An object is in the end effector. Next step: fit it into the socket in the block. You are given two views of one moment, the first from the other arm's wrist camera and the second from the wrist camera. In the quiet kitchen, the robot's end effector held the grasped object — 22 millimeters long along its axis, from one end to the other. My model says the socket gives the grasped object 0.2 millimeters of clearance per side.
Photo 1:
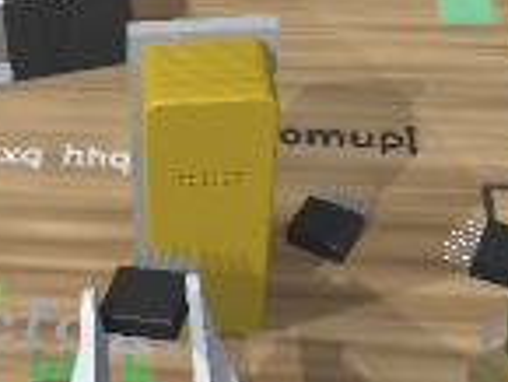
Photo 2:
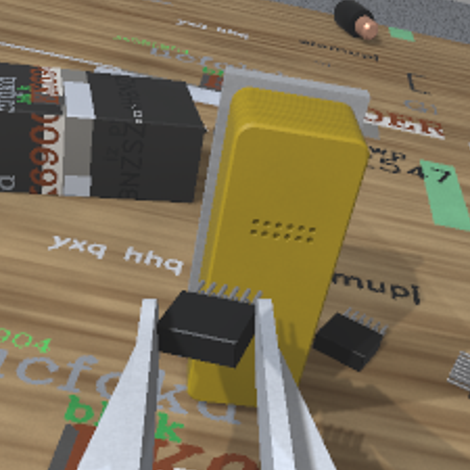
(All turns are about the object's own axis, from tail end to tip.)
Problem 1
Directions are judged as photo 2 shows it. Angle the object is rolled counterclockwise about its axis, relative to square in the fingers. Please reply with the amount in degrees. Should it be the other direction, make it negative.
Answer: -1
